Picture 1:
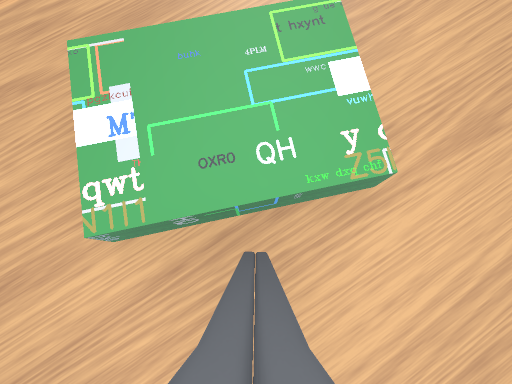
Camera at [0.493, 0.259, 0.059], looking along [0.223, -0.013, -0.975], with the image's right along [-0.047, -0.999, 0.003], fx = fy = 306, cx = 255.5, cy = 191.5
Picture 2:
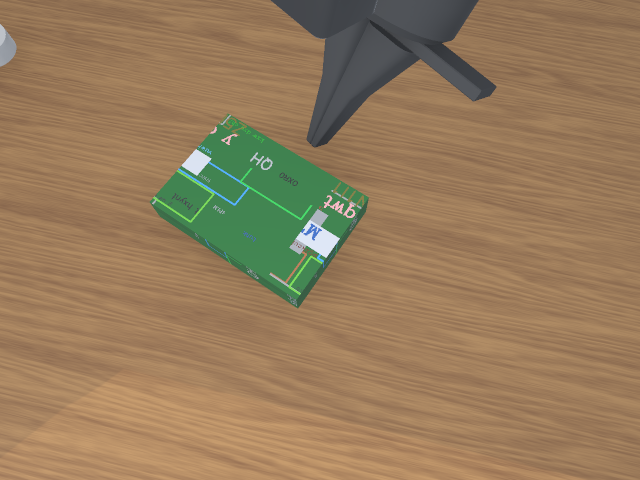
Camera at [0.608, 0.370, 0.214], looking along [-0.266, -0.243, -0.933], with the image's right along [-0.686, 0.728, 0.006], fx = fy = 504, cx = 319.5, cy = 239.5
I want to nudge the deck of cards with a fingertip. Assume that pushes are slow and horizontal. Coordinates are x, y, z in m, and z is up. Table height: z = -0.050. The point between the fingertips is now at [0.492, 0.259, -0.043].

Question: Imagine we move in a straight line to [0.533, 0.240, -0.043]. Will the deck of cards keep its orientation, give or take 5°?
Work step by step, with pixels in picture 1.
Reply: The push goes from [255, 266] to [303, 145].
In picture 1, it goes mostly up.
The center of mass is at [226, 116]. Projected to the push's height, it's at [227, 120].
The push's line passes right of the center of mass.
Pushing up, right of the center of mass, turns it counterclockwise.
Answer: No

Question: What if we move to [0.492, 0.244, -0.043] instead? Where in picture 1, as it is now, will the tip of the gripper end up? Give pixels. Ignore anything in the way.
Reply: [300, 264]
